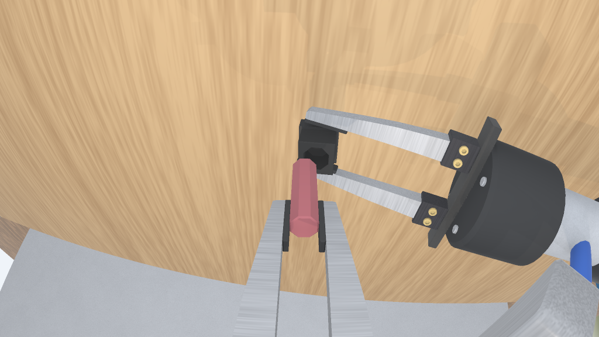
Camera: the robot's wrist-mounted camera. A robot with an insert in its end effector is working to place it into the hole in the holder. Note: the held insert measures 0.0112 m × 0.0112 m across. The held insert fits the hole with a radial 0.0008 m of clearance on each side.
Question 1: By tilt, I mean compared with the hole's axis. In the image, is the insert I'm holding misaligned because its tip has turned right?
No
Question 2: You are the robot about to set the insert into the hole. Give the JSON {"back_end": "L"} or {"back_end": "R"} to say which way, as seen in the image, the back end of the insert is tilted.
{"back_end": "R"}
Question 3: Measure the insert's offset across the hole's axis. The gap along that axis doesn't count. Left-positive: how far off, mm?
4.8 mm
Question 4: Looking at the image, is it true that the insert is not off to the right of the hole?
Yes
